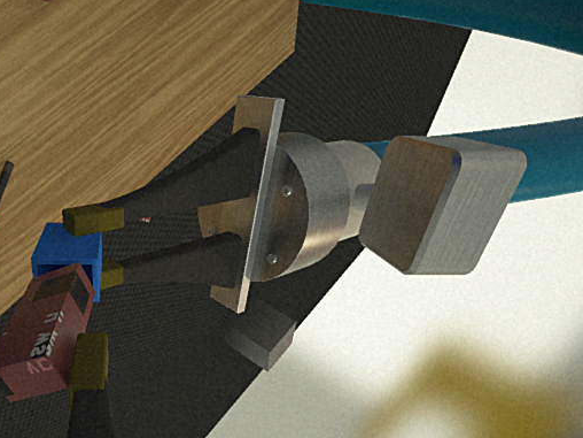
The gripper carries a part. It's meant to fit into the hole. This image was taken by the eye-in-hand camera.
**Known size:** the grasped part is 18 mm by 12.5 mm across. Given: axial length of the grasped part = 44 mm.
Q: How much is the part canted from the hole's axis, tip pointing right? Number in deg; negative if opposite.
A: 5
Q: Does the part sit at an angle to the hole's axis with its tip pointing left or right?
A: Right
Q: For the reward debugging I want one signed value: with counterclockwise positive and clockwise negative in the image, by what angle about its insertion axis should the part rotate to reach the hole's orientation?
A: -24°
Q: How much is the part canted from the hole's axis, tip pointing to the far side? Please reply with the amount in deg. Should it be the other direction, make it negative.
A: -6
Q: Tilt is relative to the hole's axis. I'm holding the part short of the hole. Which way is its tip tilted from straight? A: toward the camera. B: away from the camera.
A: A
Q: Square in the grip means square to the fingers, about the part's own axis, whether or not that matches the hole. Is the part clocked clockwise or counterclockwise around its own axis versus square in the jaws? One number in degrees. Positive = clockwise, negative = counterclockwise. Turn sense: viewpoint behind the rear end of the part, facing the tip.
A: -23
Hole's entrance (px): [65, 281]
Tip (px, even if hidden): [64, 284]
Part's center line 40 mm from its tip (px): [31, 367]
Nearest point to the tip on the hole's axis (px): [65, 284]
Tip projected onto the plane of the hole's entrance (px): [65, 280]
